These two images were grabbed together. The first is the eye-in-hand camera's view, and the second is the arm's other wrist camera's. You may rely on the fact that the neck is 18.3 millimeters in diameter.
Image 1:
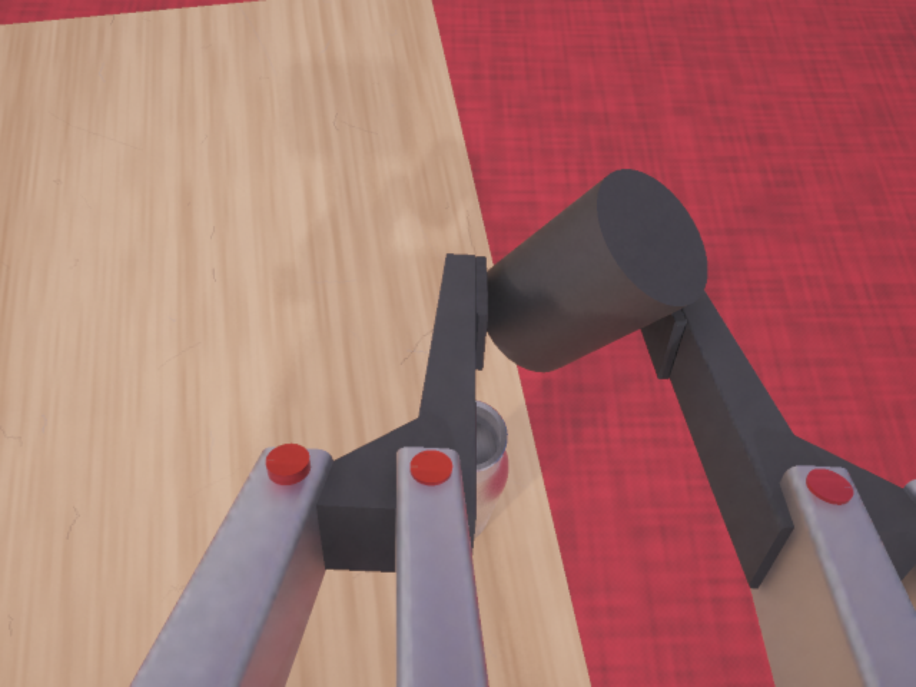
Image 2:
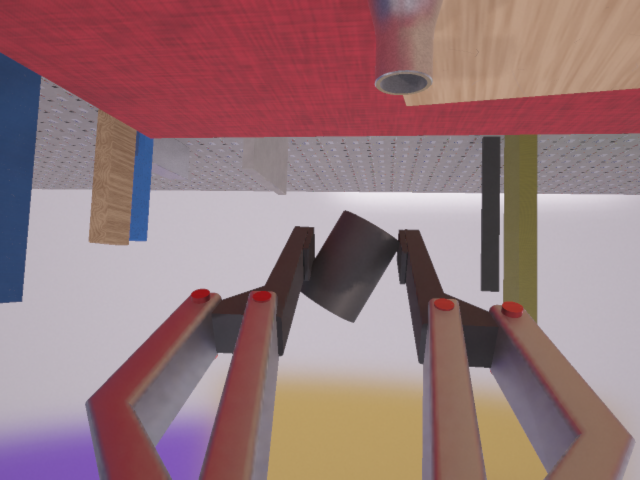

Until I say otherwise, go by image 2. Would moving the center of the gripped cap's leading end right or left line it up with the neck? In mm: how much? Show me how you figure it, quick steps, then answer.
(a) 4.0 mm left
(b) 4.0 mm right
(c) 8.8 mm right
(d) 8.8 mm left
Leading end at [372, 226], neck at [403, 84]
Gap along the axis ≈ 45.2 mm
Pushed straight on, it lands at [376, 96]
Its miss has a component of 26.8 px left
Scale that way ≈ 3.04 px/mm
Offset = 26.8 / 3.04 = 8.8 mm
So: c
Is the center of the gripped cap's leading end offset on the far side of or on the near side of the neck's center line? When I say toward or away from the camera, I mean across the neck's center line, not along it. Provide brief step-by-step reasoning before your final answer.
Image 2: leading end at [372, 226], neck at [403, 84]
Image 1: leading end at [529, 315], neck at [470, 434]
Let g be the gap along the axis, d the offset away from image 2's camera, and s the offset to the right in image 2
s ≈ -8.8 mm
In image 2 it looks 45.2 mm out along the axis: 0.92 g + 0.4 d + 0.01 s = 45.2
In image 1 it looks 23.4 mm out along the axis: 0.28 g + 0.94 d - 0.18 s = 23.4
Solving: g = 45.0 mm, d = 9.8 mm
So: Far side
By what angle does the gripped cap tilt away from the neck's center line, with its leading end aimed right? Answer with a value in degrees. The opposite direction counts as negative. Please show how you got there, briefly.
Leading end at [372, 226]
30 mm back along its center line: [326, 303]
If it were straight, that would be at [369, 316]
The difference has a component of 43.5 px left
At about 2.98 px/mm, that's 43.5 / 2.98 = 14.6 mm
Its tail end leans asin(14.6 / 30) = 29° that way, so its leading end points right
So: 29
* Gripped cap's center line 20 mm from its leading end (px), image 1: [604, 267]
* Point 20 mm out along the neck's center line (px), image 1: [474, 408]
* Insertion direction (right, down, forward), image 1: [-0.03, 0.41, 0.91]
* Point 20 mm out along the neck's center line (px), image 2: [401, 145]
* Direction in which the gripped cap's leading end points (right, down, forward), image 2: [0.52, -0.86, 0.00]
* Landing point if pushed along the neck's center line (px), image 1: [504, 396]
